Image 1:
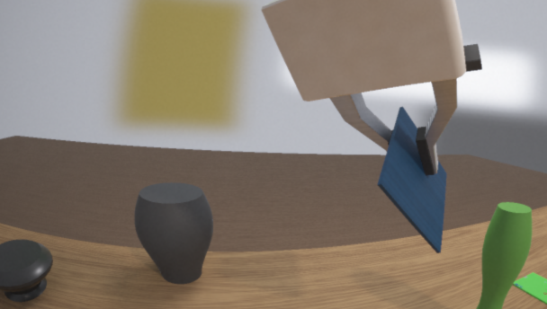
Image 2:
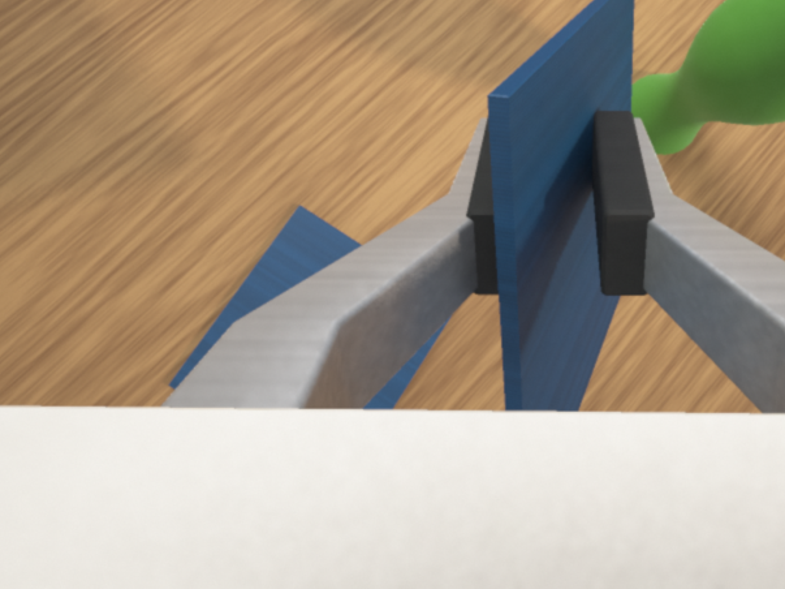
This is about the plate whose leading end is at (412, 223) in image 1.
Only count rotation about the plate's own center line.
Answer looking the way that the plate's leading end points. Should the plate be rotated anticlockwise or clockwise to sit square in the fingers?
anticlockwise
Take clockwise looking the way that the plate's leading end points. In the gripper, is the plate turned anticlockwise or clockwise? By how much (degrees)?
clockwise, 17.1°
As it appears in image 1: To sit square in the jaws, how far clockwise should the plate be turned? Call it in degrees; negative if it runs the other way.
17.1
